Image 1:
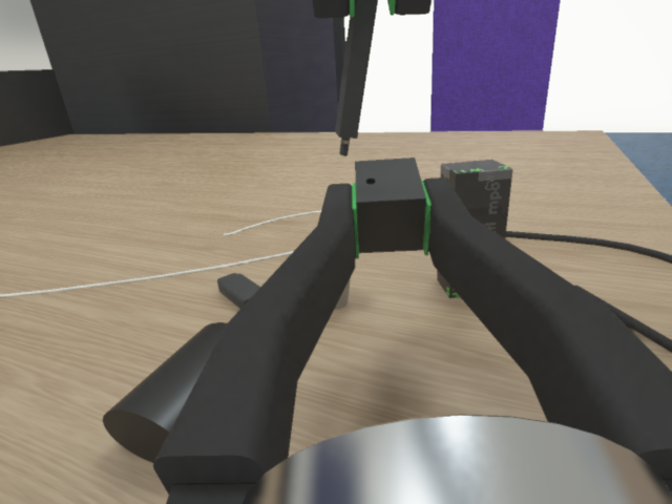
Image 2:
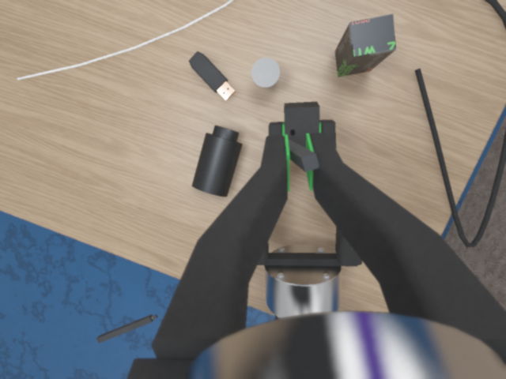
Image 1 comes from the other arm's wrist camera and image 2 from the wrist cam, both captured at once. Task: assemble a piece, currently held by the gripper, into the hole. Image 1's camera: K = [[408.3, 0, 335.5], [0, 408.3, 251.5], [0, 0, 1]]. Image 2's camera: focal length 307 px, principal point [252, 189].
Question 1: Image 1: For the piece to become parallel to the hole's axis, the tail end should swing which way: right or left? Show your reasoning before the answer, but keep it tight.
Leading end at [343, 154]
30 mm back along its center line: [356, 57]
If it were straight, that would be at [336, 59]
The difference has a component of 20.2 px right
At about 3.39 px/mm, that's 20.2 / 3.39 = 6.0 mm
Its tail end leans asin(6.0 / 30) = 12° that way, so its leading end points left
=> left
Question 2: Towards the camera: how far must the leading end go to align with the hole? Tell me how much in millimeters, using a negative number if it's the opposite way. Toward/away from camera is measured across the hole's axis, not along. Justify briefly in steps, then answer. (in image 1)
Image 1: leading end at [343, 154], hole at [370, 181]
Image 2: leading end at [278, 141], hole at [292, 132]
Let g be the gap along the axis, d the offset away from image 1's camera, and s the offset to the right in image 1
s ≈ -9.0 mm
In image 1 it looks 9.2 mm out along the axis: 0.87 g + 0.49 d + 0.02 s = 9.2
In image 2 it looks 5.2 mm out along the axis: 0.24 g - 0.97 d + 0.03 s = 5.2
Solving: g = 12.3 mm, d = -2.6 mm
=> -2.6
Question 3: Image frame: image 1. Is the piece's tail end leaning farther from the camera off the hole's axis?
yes
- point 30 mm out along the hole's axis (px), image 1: [368, 96]
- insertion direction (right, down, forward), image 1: [0.08, 0.77, 0.63]
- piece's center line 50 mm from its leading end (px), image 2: [295, 153]
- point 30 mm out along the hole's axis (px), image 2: [293, 144]
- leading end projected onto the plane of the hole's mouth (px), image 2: [279, 137]
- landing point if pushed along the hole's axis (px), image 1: [345, 186]
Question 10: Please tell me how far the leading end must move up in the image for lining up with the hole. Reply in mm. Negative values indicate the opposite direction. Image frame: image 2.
3.3
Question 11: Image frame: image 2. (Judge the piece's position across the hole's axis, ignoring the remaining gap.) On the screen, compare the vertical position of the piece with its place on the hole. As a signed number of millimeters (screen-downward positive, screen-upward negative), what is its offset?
+3.3 mm
